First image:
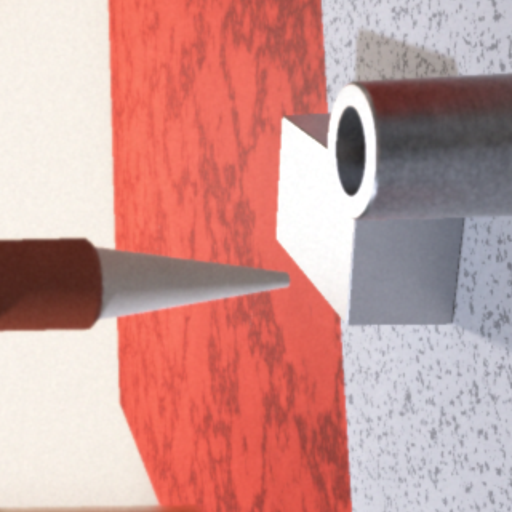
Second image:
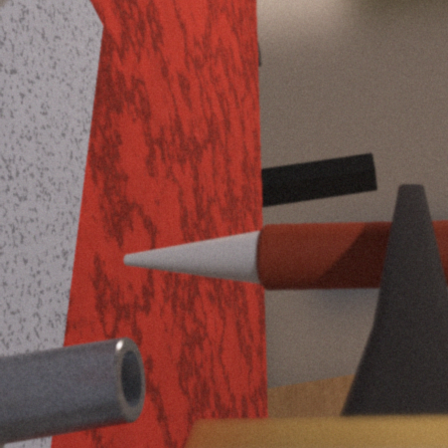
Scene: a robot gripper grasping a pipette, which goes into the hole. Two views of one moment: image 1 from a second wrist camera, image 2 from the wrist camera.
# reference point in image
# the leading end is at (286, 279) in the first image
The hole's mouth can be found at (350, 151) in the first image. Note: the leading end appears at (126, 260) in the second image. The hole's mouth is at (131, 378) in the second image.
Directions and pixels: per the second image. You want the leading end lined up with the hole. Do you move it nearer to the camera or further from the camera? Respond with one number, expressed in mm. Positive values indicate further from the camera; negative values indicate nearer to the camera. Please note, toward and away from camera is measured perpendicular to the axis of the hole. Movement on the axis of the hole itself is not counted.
5.3

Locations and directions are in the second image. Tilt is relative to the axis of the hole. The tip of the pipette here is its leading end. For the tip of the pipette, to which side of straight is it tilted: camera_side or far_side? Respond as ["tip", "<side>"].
["tip", "far_side"]

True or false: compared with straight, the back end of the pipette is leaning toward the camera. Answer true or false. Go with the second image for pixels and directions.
true

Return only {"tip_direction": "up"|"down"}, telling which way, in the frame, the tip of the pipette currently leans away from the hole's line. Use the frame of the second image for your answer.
{"tip_direction": "up"}

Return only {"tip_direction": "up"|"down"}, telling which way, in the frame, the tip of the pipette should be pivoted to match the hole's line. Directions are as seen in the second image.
{"tip_direction": "down"}

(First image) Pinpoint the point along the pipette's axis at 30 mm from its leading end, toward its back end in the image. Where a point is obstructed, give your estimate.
(69, 283)

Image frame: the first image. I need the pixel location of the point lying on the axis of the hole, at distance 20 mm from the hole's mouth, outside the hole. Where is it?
(175, 158)

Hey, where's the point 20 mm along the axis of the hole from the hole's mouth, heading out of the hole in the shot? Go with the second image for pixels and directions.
(233, 362)

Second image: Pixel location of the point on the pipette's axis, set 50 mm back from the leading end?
(383, 254)

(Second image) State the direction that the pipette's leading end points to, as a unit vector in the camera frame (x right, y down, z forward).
[-1.00, 0.02, 0.02]

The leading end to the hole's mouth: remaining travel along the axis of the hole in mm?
3.2 mm

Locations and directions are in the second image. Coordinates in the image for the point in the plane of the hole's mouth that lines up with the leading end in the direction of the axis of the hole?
(109, 262)

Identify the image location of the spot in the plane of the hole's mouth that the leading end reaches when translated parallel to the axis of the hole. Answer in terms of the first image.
(311, 278)
